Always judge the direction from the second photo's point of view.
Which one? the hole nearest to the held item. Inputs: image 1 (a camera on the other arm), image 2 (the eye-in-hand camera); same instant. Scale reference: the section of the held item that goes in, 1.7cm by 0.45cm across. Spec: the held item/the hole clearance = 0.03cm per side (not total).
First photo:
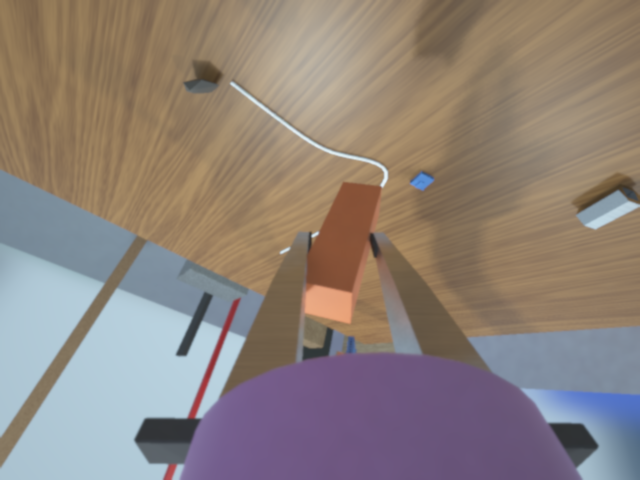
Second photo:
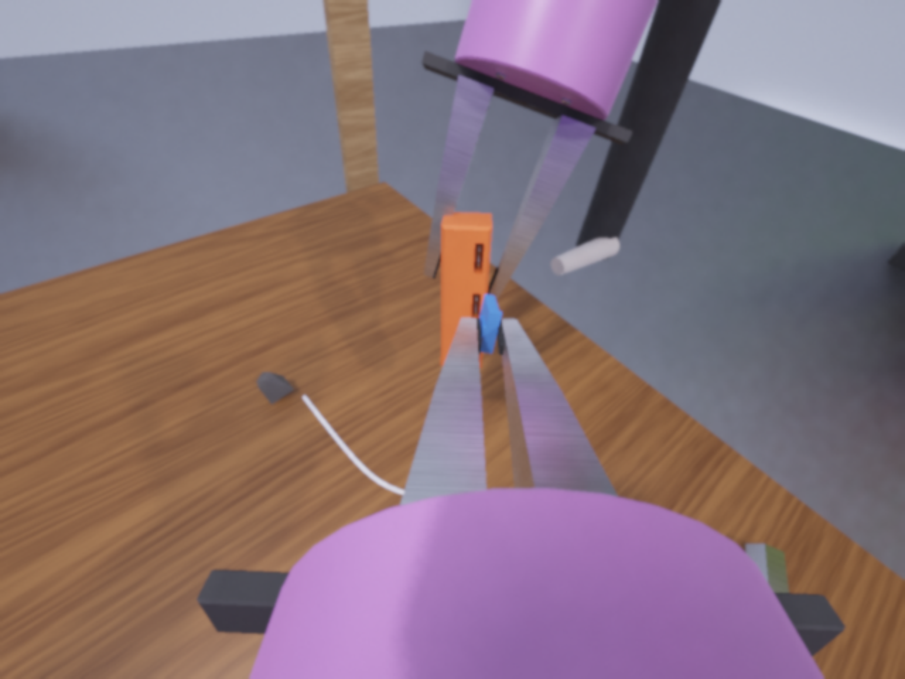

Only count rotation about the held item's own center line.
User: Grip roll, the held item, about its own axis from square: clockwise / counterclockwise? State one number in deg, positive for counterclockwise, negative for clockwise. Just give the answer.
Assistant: -8
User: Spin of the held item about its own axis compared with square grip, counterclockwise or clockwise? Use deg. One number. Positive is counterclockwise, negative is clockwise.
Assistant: -8
